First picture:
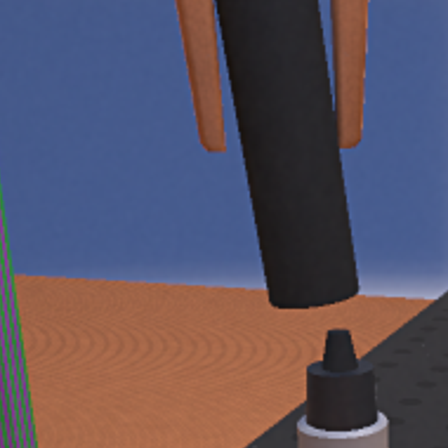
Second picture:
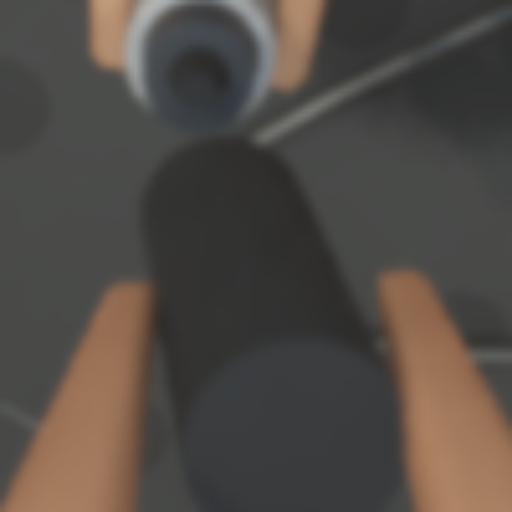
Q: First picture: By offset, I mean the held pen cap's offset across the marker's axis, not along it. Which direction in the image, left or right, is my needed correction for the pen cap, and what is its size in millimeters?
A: Right, 3.6 mm

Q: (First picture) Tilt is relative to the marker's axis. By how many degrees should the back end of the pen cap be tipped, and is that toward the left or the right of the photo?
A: 6°, toward the right.

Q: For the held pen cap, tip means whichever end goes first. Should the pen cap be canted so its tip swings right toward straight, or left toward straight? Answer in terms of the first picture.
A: Left

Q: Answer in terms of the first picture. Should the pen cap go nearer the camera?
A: Yes

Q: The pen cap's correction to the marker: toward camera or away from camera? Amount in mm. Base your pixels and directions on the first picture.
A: Toward camera, 10.7 mm.

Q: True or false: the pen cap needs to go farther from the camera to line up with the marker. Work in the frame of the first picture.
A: False
